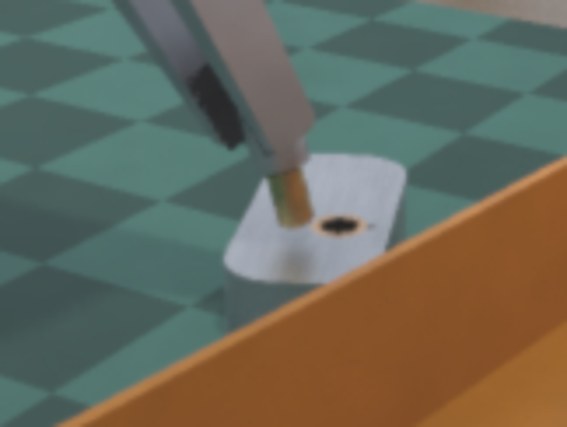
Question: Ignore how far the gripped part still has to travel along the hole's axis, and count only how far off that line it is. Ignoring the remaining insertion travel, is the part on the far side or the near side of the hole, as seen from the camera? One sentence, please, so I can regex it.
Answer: It is on the near side.
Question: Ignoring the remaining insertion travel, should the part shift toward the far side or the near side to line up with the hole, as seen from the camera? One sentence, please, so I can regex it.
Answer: It should shift toward the far side.
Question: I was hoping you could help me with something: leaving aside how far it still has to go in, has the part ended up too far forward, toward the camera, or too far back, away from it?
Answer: forward
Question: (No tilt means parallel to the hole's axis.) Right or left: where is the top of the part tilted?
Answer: left
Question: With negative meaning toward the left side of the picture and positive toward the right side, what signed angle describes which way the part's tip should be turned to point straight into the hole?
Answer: -13°
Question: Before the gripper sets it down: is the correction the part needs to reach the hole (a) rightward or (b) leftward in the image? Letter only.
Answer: a
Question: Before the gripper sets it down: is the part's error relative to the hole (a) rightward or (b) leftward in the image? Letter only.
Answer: b
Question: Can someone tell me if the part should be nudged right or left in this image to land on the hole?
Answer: It should be nudged right.
